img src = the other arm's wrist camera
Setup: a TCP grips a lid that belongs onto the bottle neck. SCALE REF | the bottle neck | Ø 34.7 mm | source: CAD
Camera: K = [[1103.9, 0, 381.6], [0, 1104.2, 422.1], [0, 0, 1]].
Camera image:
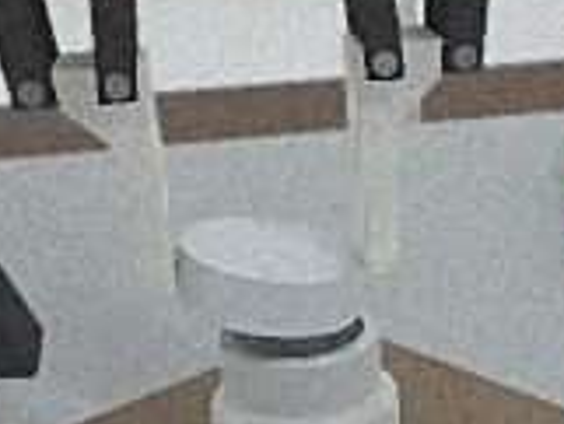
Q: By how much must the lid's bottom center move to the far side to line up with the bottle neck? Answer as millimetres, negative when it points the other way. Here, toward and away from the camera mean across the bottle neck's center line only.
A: 0.4

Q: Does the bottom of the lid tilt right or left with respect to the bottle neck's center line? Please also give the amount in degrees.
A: left, 11.4 deg

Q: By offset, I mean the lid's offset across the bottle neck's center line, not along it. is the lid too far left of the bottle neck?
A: yes
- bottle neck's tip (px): [298, 330]
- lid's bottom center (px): [268, 300]
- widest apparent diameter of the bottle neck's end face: 155 px
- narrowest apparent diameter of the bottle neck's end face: 61 px
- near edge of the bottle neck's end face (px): [302, 362]
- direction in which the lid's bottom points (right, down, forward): [-0.15, 0.88, 0.46]
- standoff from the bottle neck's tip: 7.6 mm
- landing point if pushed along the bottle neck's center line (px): [271, 333]
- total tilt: 11.4 deg
